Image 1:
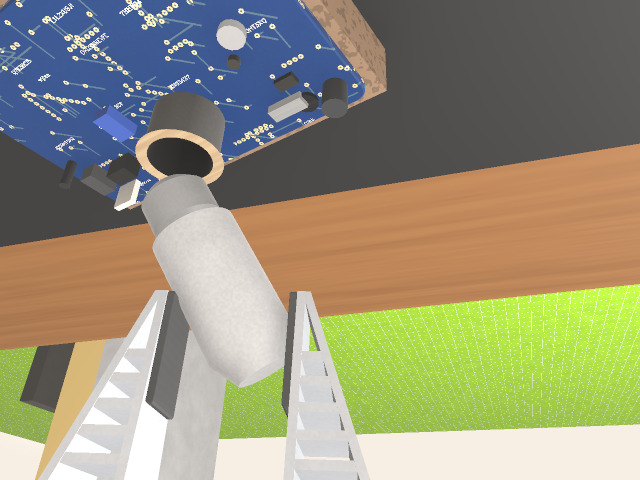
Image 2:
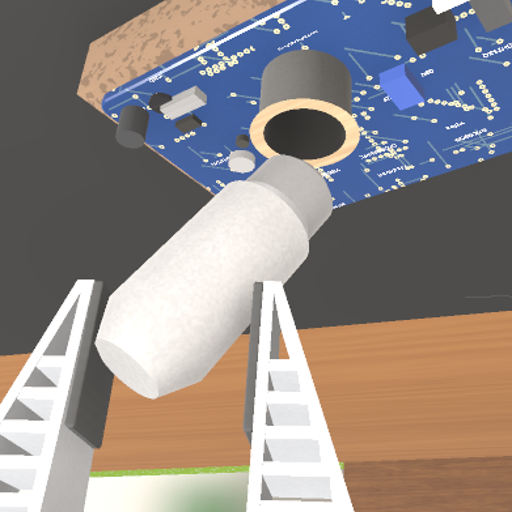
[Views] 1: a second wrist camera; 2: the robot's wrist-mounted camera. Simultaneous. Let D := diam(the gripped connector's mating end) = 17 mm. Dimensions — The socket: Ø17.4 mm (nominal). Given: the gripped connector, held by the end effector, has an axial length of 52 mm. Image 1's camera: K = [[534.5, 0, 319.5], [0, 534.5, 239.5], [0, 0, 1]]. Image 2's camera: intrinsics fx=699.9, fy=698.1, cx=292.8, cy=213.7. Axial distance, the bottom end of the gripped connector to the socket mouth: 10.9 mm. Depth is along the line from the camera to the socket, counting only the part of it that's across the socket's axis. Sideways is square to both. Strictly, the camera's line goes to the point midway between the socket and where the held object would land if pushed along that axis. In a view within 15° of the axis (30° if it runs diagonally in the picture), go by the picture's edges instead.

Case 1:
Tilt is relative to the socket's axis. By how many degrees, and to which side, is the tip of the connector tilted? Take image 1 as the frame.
33° to the left
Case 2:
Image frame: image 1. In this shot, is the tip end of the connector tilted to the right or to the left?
It's tilted to the left.
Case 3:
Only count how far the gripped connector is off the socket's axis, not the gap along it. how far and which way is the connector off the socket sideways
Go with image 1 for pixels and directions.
1 mm left
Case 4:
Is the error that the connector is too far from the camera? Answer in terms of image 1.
No
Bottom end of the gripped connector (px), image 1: (170, 189)
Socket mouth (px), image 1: (180, 159)
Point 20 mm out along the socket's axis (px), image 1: (165, 222)
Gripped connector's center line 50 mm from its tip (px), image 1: (261, 363)
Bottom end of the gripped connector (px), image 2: (303, 182)
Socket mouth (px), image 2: (304, 135)
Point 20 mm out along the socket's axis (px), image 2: (301, 216)
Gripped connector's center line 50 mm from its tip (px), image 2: (135, 359)
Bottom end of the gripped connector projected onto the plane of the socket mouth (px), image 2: (305, 139)
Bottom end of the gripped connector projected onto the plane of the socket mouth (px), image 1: (178, 156)
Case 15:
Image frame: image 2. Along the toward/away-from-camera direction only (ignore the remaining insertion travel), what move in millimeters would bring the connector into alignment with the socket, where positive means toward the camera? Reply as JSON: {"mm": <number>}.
{"mm": 2}
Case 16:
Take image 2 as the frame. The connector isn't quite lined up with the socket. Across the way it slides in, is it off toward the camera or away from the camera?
away
